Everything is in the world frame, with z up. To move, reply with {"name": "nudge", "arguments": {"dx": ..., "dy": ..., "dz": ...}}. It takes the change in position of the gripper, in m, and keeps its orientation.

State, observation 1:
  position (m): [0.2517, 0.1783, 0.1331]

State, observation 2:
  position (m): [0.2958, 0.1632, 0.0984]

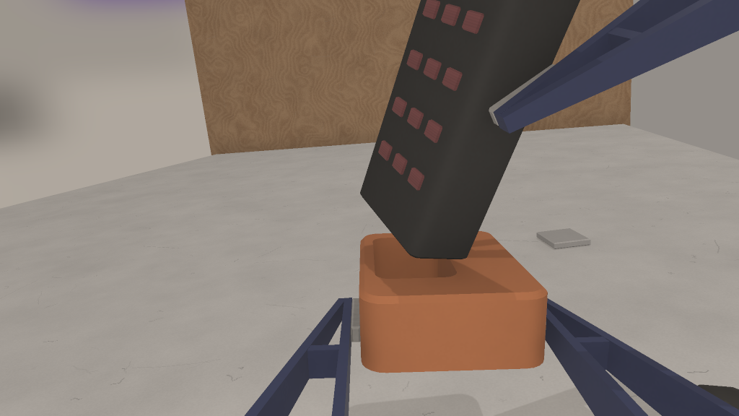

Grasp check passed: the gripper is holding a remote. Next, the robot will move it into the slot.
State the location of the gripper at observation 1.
[0.2517, 0.1783, 0.1331]
